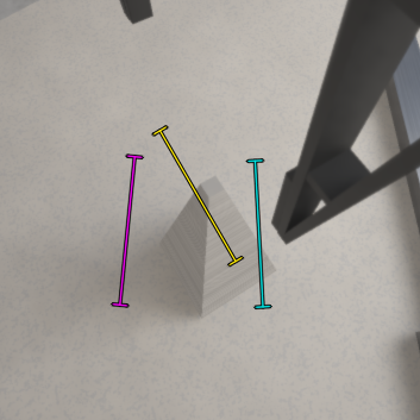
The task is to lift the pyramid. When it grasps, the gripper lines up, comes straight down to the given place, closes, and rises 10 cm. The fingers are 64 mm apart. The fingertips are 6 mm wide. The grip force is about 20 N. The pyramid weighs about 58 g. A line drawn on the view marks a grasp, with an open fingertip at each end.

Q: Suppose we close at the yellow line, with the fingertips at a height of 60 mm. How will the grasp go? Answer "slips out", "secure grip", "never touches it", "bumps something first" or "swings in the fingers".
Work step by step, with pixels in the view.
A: Open fingertips: (160, 130) and (235, 261)
Way in: clear.
The fingers overlap it by 26 mm from their tips.
Width at the pads: 17 mm
Once gripped, the pads press on it about 15° from head-on.
Weight: about 58 g
Center of mass: (216, 242), 2 mm horizontally from the middle of where it's gripped
The pads can hold that.
Answer: secure grip
